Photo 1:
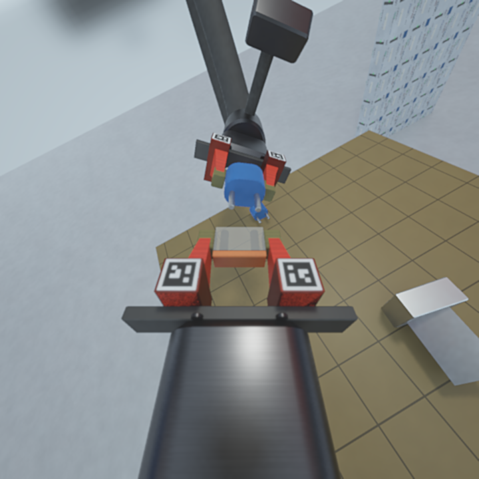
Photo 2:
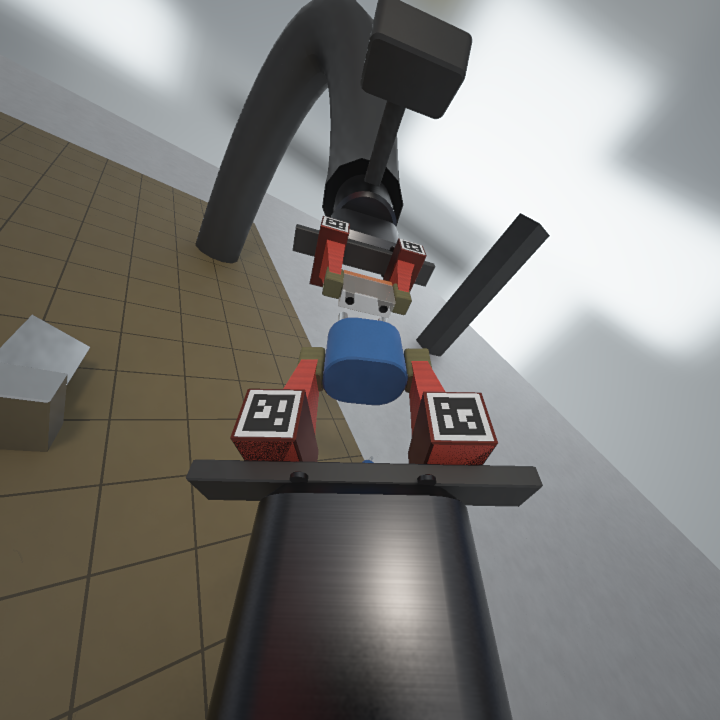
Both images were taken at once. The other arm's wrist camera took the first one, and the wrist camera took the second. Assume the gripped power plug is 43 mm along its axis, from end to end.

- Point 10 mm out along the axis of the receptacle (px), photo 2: [367, 315]
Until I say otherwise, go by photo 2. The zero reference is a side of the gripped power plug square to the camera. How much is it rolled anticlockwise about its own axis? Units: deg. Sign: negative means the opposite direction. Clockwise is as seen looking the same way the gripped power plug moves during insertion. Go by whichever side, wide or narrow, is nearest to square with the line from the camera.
-11
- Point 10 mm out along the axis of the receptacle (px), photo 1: [239, 222]
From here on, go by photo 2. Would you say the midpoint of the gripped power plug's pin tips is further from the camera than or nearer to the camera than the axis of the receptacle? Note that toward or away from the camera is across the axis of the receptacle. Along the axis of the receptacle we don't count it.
Nearer
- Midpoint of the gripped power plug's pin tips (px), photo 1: [244, 208]
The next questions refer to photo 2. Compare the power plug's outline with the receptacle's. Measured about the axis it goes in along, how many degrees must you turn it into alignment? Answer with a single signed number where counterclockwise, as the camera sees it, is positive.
-7 degrees
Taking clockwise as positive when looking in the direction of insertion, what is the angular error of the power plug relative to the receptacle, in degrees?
-7°
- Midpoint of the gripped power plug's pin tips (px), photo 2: [362, 317]
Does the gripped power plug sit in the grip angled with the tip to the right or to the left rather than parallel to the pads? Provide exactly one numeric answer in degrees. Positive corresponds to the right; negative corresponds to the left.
-2
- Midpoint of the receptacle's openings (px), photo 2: [366, 305]
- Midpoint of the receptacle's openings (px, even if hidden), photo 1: [239, 232]
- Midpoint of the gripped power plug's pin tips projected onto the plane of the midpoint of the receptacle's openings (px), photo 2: [362, 296]
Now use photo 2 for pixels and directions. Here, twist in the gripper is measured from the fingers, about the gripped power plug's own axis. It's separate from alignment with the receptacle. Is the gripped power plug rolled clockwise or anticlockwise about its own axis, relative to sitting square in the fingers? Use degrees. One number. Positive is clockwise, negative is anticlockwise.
9
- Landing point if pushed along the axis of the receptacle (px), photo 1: [245, 227]
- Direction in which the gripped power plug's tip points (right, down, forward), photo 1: [0.00, 0.73, -0.69]
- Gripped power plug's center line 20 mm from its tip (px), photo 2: [363, 344]
